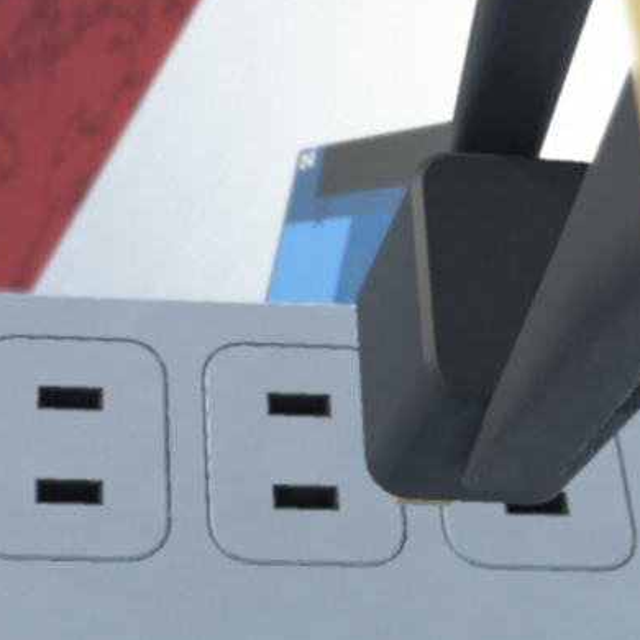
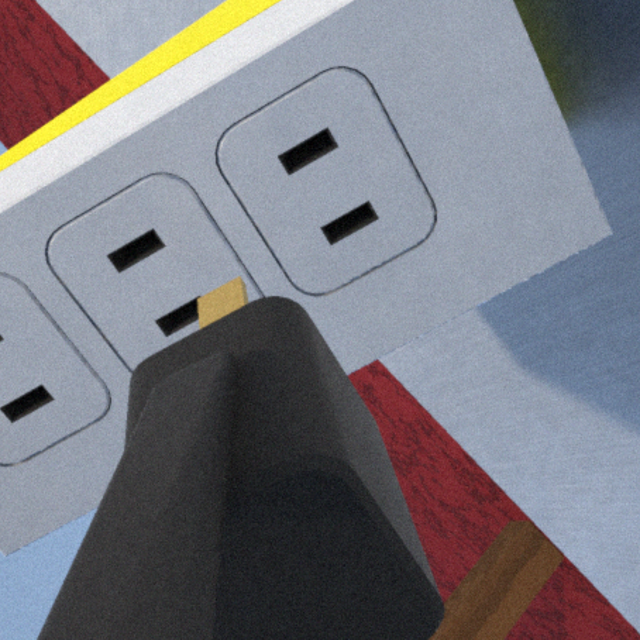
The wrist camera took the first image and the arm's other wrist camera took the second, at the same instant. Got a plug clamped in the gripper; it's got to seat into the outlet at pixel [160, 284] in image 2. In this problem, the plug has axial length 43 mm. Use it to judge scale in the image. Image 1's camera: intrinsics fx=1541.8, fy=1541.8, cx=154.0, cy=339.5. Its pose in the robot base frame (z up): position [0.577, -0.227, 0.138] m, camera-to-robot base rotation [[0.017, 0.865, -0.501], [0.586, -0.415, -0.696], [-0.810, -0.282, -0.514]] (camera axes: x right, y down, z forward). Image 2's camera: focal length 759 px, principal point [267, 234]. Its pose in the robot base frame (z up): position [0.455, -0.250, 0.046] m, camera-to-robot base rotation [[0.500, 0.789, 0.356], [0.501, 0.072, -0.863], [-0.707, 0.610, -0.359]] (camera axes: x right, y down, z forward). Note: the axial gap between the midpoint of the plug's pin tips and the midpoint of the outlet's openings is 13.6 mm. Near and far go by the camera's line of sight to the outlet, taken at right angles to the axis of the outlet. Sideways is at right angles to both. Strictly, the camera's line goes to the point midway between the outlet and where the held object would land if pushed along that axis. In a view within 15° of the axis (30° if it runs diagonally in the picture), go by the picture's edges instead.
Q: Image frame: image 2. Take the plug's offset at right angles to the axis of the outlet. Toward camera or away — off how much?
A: 0.6 mm toward the camera.

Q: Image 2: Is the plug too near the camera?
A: Yes

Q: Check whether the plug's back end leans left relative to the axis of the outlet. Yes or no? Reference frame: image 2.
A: No

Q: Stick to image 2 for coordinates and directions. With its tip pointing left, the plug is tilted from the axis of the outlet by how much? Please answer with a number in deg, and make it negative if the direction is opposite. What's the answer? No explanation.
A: 2

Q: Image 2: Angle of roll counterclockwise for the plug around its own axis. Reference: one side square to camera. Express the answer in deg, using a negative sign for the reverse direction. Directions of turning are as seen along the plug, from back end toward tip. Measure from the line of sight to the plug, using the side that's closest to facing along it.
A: 22

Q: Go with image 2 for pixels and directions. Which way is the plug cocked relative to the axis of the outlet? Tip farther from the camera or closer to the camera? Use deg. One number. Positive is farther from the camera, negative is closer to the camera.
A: -4

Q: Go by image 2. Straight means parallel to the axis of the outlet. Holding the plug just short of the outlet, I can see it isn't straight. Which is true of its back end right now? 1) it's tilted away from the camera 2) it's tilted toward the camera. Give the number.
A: 1

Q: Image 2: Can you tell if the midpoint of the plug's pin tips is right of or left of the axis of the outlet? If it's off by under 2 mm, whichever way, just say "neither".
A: Right

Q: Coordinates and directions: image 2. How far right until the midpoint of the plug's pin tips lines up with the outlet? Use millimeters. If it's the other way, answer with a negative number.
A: -12.0

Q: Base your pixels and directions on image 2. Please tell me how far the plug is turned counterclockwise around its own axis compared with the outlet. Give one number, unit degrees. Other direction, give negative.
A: -1
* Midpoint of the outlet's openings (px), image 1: [302, 450]
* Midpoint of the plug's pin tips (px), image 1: [416, 447]
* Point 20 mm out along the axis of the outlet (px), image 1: [334, 372]
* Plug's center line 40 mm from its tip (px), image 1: [525, 286]
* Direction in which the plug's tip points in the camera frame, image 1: [-0.10, 0.43, 0.90]
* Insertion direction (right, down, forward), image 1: [-0.09, 0.50, 0.86]
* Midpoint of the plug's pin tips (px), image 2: [245, 325]
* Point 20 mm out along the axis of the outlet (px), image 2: [150, 353]
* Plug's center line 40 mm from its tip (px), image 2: [285, 576]
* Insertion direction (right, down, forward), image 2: [-0.07, -0.37, 0.93]
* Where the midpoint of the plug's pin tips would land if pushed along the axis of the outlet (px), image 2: [241, 281]
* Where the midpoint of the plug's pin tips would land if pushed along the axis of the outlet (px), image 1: [390, 496]

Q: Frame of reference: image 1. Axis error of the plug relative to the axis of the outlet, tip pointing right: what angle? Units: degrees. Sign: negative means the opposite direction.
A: -2

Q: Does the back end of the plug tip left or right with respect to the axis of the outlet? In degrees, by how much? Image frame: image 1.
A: Right, 2°
